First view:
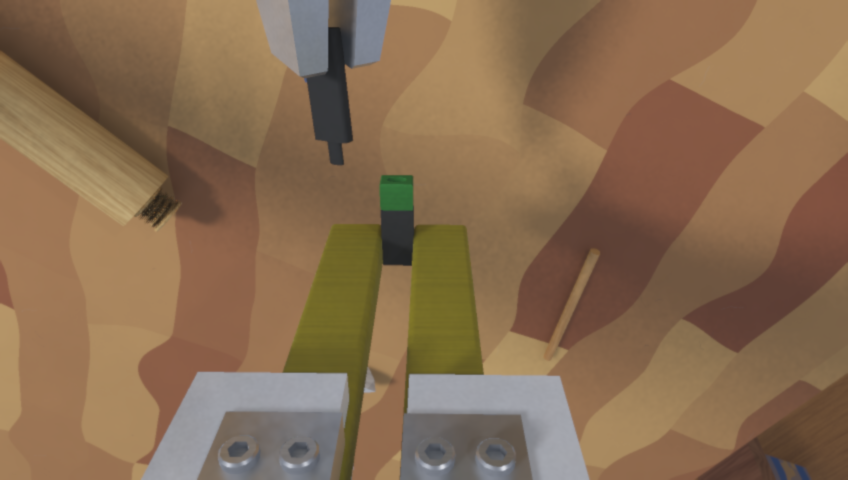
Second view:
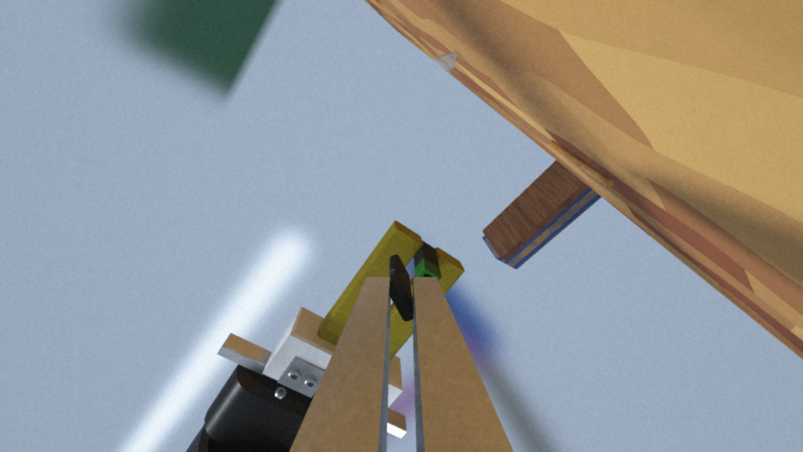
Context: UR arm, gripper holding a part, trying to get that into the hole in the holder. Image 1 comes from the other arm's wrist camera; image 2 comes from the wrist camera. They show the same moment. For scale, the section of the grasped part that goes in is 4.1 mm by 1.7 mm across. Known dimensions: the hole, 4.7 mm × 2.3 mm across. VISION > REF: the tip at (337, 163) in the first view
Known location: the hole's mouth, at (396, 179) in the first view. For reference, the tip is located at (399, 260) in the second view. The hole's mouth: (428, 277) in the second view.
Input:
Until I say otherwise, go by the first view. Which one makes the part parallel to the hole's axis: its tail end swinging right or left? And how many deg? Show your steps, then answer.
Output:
Tip at (337, 163)
20 mm back along its center line: (326, 78)
If it were straight, that would be at (329, 81)
The difference has a component of 3.8 px left
At about 4.56 px/mm, that's 3.8 / 4.56 = 0.8 mm
Its tail end leans asin(0.8 / 20) = 2° that way, so its tip points right
Answer: right, 2°

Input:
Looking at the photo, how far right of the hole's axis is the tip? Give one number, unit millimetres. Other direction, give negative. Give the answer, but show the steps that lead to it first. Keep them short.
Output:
Tip at (337, 163), hole at (396, 179)
Gap along the axis ≈ 3.4 mm
Pushed straight in, it lands at (338, 176)
Its miss has a component of 57.9 px left
Scale that way ≈ 4.15 px/mm
Offset = 57.9 / 4.15 = 14.0 mm
Answer: -14.0

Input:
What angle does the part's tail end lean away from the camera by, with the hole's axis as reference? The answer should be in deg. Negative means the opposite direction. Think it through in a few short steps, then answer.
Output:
If it were straight, the part would be seen about 65° from end-on
It's seen about 72° from end-on
Its tail end leans 72 - 65 = 7° away from the camera, so its tip points towards the camera
Answer: +7

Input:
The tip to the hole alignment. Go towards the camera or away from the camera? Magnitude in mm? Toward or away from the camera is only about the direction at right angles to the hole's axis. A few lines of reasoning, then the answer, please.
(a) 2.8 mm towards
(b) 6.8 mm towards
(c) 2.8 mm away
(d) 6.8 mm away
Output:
The first view: tip at (337, 163), hole at (396, 179)
The second view: tip at (399, 260), hole at (428, 277)
Let g be the gap along the axis, d the offset away from the first view's camera, and s the offset to the right in the first view
s ≈ -14.0 mm
In the first view it looks 4.0 mm out along the axis: 0.89 g + 0.46 d + 0.03 s = 4.0
In the second view it looks -7.3 mm out along the axis: 0.54 g - 0.67 d + 0.52 s = -7.3
Solving: g = 3.5 mm, d = 2.8 mm
Answer: a

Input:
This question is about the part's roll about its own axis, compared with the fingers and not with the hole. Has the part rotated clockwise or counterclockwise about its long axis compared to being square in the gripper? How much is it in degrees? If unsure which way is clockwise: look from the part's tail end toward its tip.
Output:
counterclockwise, 26°

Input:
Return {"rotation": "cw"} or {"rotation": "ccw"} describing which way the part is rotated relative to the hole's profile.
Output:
{"rotation": "cw"}

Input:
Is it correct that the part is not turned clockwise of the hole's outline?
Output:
No
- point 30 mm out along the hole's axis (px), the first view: (393, 52)
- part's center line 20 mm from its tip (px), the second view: (400, 286)
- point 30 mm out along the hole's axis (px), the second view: (438, 333)
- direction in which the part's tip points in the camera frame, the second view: [-0.03, -0.28, 0.96]
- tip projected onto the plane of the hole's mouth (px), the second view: (399, 256)
